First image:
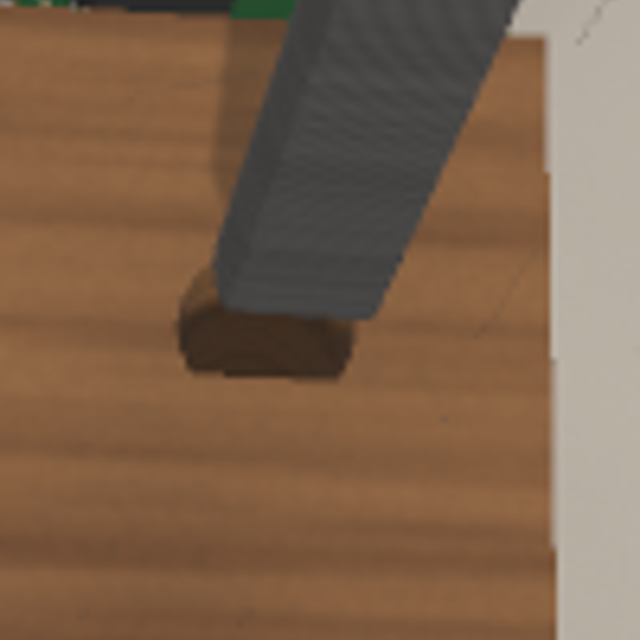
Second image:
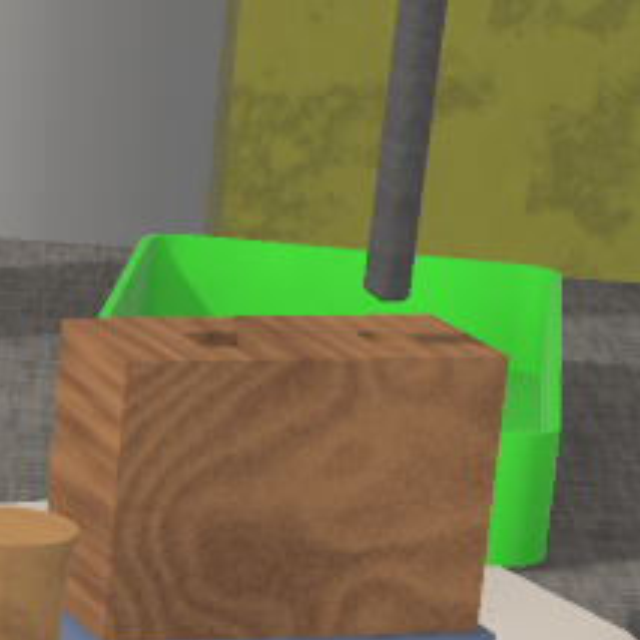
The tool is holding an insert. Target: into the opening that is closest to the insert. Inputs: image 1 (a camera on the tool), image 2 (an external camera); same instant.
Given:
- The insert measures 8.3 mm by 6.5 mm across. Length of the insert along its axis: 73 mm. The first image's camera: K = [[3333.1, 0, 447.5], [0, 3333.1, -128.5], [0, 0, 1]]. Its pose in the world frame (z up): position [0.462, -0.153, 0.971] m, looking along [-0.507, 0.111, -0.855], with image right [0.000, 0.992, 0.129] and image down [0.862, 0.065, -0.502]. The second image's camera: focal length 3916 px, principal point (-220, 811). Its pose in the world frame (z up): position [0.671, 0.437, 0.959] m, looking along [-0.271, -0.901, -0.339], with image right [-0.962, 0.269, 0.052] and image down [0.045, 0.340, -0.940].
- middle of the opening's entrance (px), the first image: (266, 328)
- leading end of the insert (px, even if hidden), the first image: (299, 272)
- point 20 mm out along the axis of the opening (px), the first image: (303, 151)
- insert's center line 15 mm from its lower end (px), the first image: (352, 137)
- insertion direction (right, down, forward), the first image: [-0.13, 0.50, 0.85]
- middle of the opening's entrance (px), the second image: (377, 337)
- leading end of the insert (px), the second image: (384, 295)
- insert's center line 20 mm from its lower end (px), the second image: (399, 175)
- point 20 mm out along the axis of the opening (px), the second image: (390, 216)
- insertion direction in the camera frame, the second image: [-0.05, 0.94, 0.34]
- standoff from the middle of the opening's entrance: 7.2 mm
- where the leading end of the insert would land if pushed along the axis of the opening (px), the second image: (379, 338)
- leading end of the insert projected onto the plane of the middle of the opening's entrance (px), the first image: (285, 331)
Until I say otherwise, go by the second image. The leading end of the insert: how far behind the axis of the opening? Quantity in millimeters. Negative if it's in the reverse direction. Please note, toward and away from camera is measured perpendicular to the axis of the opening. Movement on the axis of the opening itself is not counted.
-0.9
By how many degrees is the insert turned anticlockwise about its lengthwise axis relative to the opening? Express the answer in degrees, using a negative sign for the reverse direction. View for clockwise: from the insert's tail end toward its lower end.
0
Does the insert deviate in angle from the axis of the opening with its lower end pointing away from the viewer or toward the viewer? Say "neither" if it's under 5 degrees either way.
neither
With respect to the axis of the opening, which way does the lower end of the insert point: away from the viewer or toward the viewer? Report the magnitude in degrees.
3 degrees away
